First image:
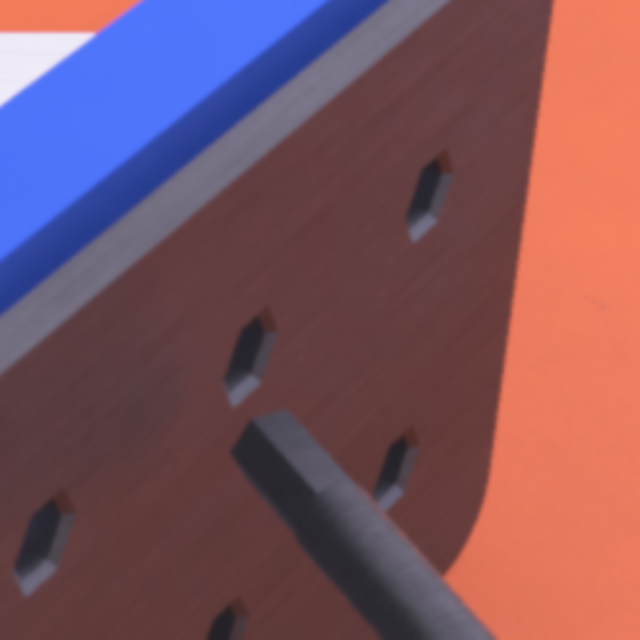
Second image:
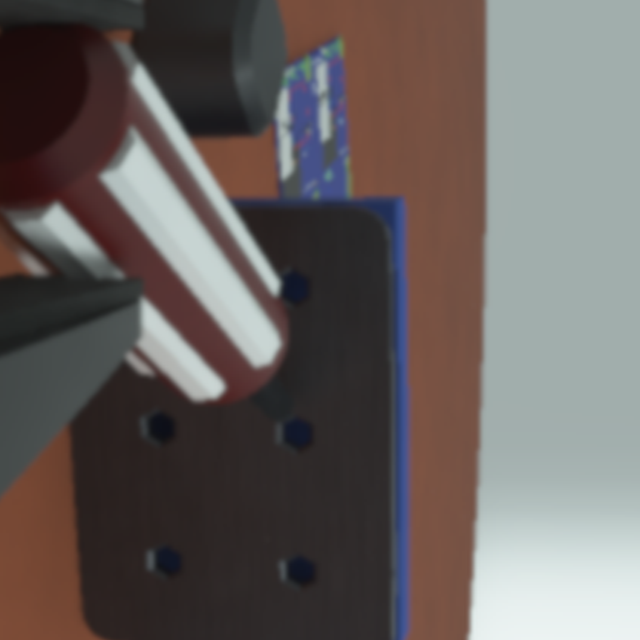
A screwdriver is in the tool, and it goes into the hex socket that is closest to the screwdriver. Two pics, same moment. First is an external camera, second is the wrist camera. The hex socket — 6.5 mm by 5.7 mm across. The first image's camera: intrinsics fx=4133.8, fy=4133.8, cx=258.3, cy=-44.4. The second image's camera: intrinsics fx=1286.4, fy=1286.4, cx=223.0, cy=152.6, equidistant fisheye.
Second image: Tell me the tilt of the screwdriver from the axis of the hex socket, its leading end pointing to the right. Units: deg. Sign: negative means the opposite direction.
1
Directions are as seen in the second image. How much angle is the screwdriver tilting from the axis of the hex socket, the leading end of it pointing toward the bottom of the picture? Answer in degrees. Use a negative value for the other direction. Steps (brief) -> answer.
Leading end at (279, 407)
50 mm back along its center line: (202, 316)
If it were straight, that would be at (195, 493)
The difference has a component of 165.0 px toward the top of the picture
At about 6.59 px/mm, that's 165.0 / 6.59 = 25.0 mm
Its tail end leans asin(25.0 / 50) = 30° that way, so its leading end points toward the bottom of the picture
Final answer: 30
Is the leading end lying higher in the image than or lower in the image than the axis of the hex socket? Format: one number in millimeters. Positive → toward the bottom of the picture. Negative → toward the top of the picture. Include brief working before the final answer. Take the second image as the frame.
Leading end at (279, 407), hex socket at (295, 434)
Gap along the axis ≈ 5.0 mm
Pushed straight in, it lands at (286, 400)
Its miss has a component of 32.9 px toward the top of the picture
Scale that way ≈ 5.15 px/mm
Offset = 32.9 / 5.15 = 6.4 mm
Final answer: -6.4
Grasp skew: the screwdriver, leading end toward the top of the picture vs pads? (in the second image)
no
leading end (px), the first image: (263, 440)
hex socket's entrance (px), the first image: (250, 356)
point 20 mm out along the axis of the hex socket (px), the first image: (488, 454)
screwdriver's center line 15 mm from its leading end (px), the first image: (367, 558)
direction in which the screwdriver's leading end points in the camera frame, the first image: [-0.49, -0.46, 0.74]
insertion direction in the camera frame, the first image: [-0.86, -0.31, 0.41]
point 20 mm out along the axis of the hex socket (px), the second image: (268, 465)
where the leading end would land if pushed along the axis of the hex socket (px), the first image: (203, 415)
